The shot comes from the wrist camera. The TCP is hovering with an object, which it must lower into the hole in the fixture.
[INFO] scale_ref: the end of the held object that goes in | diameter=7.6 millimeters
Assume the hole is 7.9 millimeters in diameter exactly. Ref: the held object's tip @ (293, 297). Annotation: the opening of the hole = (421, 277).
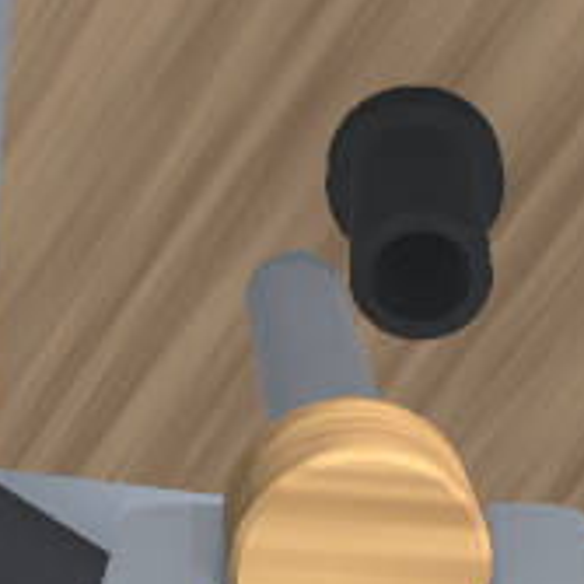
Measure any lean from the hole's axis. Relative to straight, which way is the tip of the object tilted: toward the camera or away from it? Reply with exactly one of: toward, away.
away
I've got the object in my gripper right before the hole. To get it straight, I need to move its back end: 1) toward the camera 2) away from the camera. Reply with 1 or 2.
2
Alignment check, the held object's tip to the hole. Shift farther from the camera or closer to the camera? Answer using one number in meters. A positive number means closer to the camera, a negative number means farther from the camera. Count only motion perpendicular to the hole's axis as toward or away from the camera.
0.0008
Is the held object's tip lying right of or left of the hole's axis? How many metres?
left, 0.0098 m
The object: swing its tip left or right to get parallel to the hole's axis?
right
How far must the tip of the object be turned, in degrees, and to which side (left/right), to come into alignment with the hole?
6 degrees, right
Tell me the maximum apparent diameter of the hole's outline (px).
102 px
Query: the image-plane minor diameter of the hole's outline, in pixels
91 px
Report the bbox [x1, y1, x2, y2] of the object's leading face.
[244, 250, 343, 343]
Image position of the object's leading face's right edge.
(343, 295)
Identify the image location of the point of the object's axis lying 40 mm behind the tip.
(349, 521)
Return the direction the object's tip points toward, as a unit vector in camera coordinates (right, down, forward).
[-0.11, -0.32, 0.94]
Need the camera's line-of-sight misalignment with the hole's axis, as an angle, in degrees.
26°
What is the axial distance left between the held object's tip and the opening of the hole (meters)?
0.0019 m
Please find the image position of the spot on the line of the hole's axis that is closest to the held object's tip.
(421, 288)
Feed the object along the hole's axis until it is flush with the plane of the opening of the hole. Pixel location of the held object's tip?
(294, 286)
